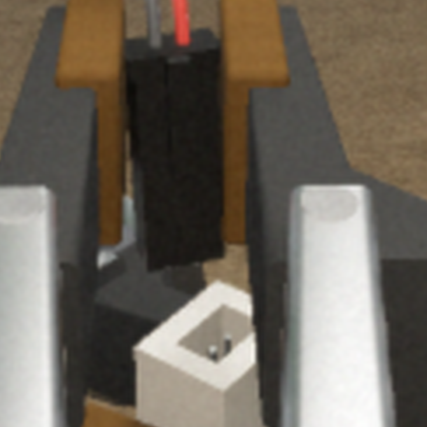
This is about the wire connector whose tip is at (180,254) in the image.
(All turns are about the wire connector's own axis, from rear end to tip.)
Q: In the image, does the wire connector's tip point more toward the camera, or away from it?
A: Away
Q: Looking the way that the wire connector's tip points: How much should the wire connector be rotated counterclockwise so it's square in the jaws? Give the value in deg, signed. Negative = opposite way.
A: -15
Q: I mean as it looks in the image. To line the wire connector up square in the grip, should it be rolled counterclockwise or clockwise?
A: Clockwise
